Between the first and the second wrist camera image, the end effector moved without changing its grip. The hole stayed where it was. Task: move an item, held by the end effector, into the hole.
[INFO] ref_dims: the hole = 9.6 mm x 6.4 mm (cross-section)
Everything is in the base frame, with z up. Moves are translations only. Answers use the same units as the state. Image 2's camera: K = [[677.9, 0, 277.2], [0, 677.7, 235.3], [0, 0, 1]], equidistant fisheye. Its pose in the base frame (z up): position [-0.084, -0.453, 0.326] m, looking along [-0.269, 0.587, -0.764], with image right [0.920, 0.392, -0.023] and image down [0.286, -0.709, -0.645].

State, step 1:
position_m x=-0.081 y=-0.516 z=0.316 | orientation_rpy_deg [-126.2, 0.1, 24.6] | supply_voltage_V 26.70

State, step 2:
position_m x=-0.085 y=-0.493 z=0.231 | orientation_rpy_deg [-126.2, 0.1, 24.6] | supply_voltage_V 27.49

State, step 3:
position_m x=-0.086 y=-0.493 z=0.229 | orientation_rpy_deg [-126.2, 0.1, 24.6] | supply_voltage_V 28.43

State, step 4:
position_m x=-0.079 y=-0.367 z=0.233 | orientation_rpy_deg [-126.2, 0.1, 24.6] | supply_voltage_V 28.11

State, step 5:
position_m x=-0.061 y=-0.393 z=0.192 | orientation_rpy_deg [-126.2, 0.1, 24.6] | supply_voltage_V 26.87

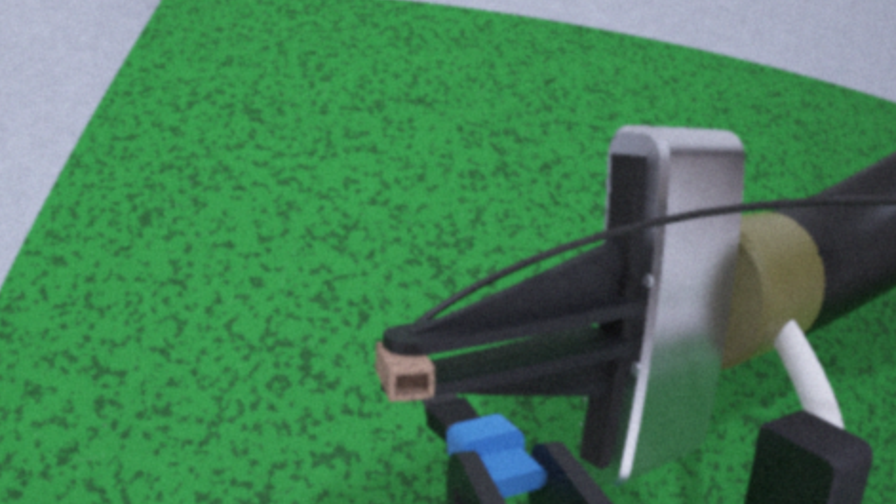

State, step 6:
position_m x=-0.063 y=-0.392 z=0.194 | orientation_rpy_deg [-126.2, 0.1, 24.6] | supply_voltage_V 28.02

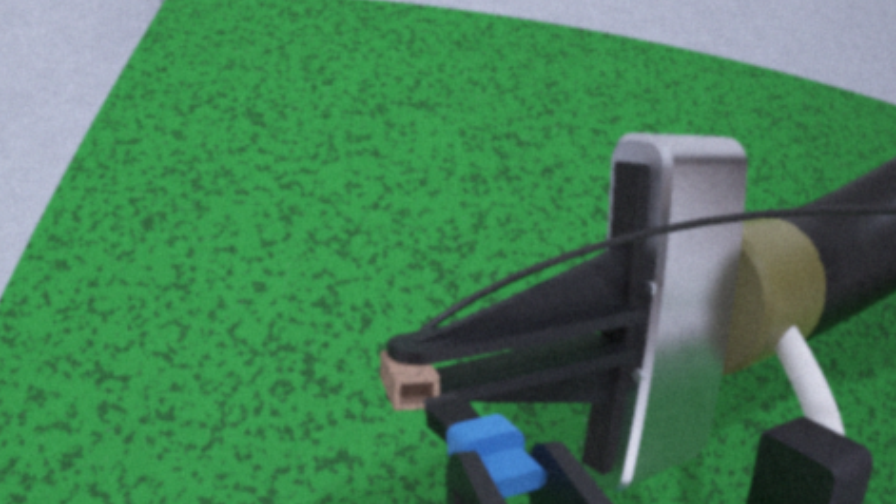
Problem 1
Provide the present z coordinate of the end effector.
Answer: 0.194
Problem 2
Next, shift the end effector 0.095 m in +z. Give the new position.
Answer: x=-0.063 y=-0.392 z=0.289
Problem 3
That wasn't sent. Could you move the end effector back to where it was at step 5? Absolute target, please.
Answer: x=-0.061 y=-0.393 z=0.192
